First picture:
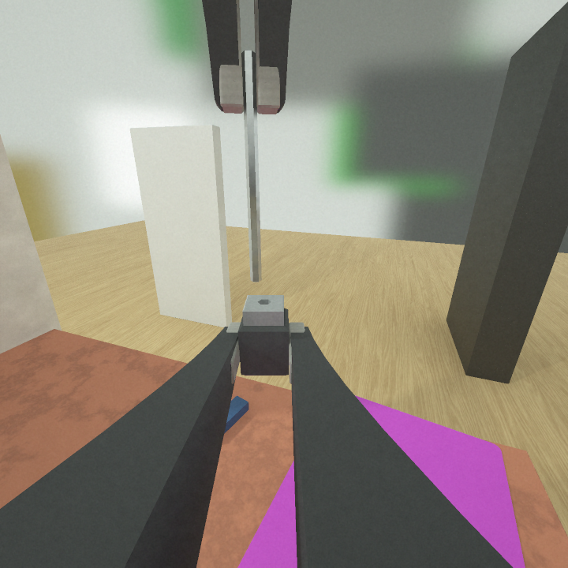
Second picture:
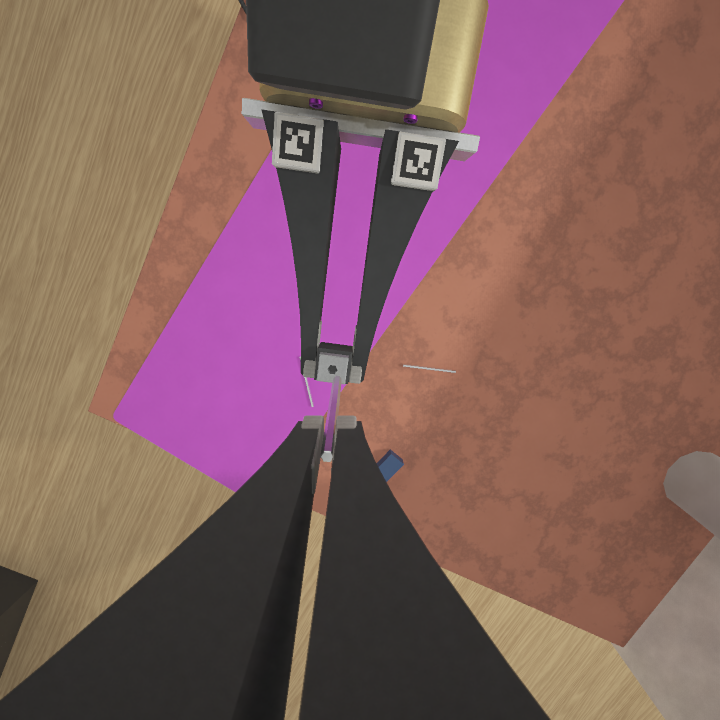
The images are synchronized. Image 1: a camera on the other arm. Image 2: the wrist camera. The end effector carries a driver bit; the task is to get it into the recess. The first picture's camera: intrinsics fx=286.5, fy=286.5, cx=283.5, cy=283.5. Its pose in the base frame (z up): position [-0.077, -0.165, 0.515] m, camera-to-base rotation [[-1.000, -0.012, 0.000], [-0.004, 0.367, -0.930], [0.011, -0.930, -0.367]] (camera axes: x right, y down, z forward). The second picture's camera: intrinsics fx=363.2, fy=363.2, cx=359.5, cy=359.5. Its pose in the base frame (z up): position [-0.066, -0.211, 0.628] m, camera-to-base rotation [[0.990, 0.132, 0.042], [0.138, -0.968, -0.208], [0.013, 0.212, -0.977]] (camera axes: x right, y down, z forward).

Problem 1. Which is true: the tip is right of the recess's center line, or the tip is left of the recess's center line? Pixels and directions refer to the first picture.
Left
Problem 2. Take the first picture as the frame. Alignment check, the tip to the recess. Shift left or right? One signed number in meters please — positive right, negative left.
0.0025
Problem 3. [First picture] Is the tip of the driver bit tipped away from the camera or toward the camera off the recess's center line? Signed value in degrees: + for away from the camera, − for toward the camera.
-4
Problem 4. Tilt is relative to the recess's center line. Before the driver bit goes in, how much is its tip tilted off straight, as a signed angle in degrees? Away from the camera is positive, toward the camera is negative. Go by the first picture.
-4°
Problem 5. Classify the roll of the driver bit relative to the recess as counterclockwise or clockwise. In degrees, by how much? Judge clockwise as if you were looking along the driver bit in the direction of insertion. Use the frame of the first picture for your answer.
Unclear from this view: somewhere between 2 deg clockwise and 27 deg counterclockwise. I'd look again from closer, or from another side.
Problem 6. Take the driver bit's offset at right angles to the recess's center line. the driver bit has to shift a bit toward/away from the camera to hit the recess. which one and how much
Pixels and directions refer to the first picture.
toward, 2.4 mm
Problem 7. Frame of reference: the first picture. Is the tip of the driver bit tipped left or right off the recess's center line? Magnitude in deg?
0 deg
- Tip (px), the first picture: (256, 280)
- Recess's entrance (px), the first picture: (264, 301)
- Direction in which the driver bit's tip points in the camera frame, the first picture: [0.00, 0.95, 0.31]
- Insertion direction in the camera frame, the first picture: [0.00, 0.93, 0.37]
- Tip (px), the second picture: (337, 379)
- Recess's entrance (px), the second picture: (332, 369)
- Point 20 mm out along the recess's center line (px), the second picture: (329, 382)
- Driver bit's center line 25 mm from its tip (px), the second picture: (334, 402)
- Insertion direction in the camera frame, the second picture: [-0.02, -0.21, 0.98]
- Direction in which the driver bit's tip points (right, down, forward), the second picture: [-0.02, -0.27, 0.96]
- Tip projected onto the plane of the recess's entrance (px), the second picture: (337, 375)
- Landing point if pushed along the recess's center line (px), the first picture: (256, 299)
